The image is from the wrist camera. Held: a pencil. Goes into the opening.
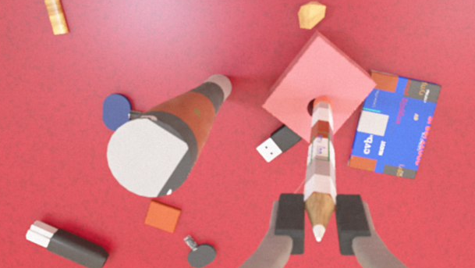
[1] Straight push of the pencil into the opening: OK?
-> Not yet. Tilt the pencil's back end 2° right, pivoting on its leading end. Move the pencil 2.8 mm left and 3.0 mm down in the image. Then guide it straight in.

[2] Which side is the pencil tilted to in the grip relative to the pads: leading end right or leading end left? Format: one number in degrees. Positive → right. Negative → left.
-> 2

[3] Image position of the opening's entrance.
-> [317, 108]

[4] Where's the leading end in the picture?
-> [322, 103]

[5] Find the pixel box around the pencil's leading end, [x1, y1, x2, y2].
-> [315, 96, 330, 110]

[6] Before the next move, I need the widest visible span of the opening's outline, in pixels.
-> 21 px

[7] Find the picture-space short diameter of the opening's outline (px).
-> 21 px

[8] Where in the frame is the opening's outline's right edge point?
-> [328, 108]

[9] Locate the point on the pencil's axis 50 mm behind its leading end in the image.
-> [322, 128]

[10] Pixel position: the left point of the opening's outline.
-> [306, 108]

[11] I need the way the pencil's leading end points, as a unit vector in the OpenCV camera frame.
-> [0.03, -0.30, 0.95]

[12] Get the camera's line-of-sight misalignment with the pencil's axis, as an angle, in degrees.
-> 13°

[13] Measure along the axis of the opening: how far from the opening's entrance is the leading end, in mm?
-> Unclear when looking along the axis: roughly 0 to 18 mm. A side view would settle it.

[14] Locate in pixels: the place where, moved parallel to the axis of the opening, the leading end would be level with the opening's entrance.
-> [322, 103]
